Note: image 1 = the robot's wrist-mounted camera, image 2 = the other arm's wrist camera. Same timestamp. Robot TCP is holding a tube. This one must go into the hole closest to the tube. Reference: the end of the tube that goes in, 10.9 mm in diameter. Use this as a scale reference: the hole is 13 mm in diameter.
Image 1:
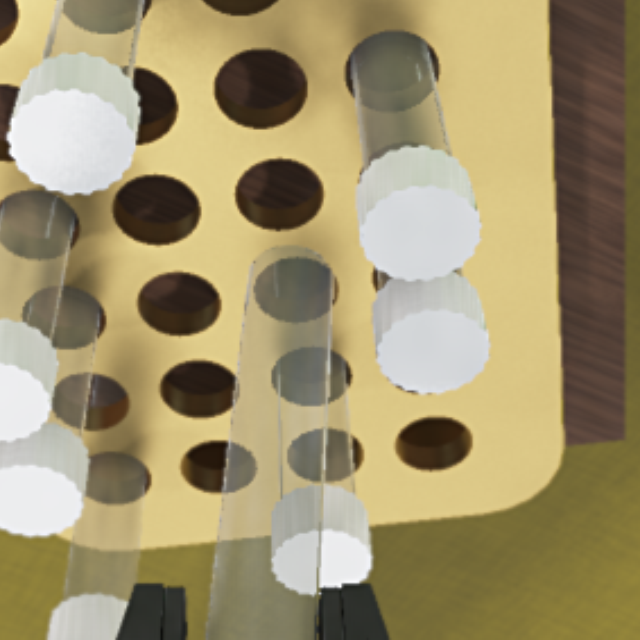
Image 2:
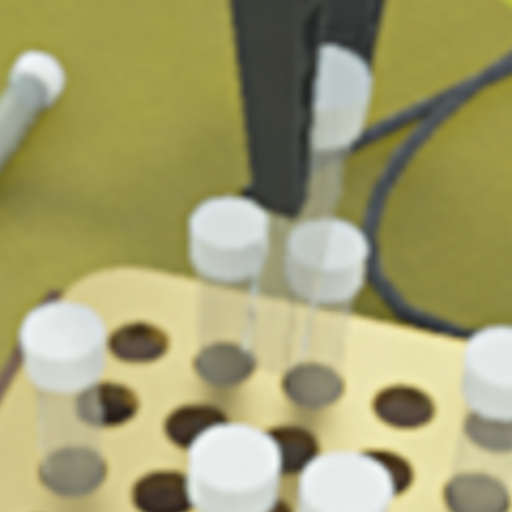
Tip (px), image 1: [291, 272]
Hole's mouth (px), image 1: [279, 195]
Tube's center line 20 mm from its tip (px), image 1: [281, 397]
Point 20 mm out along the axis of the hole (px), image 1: [282, 285]
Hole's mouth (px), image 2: [287, 449]
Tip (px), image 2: [273, 351]
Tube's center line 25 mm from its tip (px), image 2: [291, 257]
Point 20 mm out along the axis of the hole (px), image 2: [293, 374]
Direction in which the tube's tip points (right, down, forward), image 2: [-0.06, 0.56, 0.82]
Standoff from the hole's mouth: 22.7 mm
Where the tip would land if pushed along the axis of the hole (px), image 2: [268, 437]
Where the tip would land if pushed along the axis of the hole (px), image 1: [287, 169]

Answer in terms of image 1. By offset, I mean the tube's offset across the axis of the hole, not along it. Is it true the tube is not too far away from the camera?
Yes

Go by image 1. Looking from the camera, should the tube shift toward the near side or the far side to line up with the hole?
Far side

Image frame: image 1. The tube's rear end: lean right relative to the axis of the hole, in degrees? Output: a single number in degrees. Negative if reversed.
-5

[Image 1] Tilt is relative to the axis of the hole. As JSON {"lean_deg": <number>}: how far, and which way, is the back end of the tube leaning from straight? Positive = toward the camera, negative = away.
{"lean_deg": -6}

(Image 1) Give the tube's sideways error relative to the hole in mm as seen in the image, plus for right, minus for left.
+1.3 mm

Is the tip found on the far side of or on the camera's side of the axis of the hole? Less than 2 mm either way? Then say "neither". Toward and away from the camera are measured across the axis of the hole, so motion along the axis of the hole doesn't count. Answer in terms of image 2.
Far side

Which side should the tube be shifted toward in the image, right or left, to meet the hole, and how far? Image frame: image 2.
Right, 3.7 mm

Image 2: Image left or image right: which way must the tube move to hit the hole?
Image right
